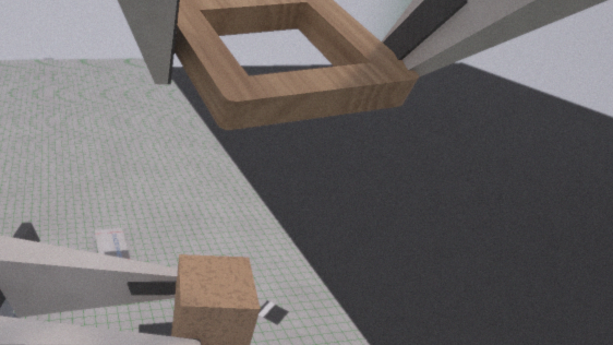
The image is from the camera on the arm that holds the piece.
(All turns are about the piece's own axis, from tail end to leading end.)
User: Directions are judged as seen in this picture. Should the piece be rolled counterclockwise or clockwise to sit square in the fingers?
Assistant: Clockwise

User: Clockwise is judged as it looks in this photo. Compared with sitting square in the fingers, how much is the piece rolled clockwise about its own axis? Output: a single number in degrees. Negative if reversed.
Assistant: -18

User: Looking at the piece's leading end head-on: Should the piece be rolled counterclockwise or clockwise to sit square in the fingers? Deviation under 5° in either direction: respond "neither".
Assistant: Counterclockwise

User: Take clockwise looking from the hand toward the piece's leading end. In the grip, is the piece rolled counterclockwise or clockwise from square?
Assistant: Counterclockwise
